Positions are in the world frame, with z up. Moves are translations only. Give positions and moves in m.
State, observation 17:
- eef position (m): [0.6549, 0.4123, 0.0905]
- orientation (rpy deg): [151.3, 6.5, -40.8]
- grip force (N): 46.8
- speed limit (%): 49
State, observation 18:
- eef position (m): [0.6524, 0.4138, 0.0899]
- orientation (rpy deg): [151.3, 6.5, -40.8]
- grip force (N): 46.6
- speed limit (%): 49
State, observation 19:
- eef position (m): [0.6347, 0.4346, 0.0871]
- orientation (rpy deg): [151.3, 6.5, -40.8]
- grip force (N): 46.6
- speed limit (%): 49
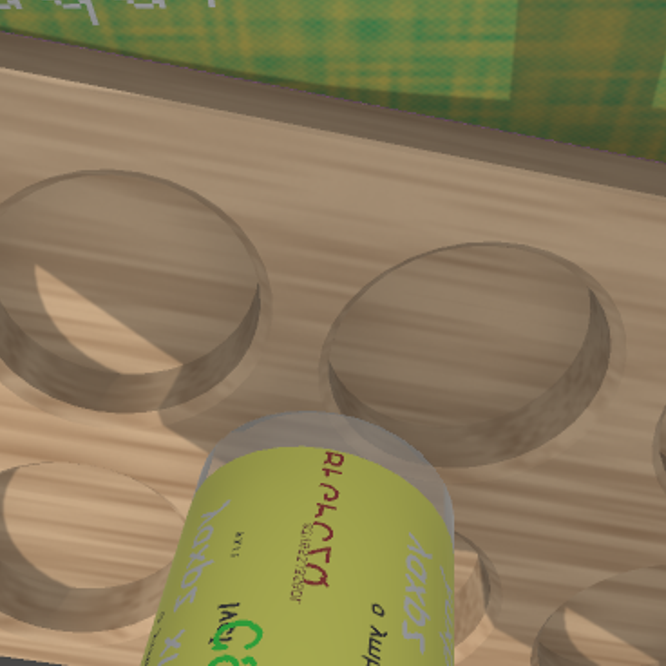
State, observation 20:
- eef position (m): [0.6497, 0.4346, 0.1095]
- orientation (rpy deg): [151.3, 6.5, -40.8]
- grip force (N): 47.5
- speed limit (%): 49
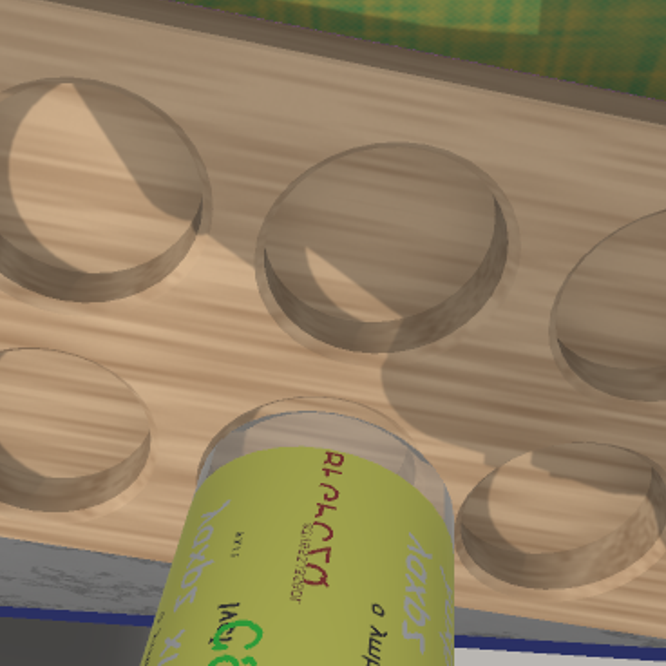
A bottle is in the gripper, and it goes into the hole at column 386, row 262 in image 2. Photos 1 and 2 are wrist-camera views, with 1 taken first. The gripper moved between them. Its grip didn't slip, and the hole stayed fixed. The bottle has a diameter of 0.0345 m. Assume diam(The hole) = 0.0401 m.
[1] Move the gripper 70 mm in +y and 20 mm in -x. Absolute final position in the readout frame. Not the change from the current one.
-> [0.6297, 0.5046, 0.1095]
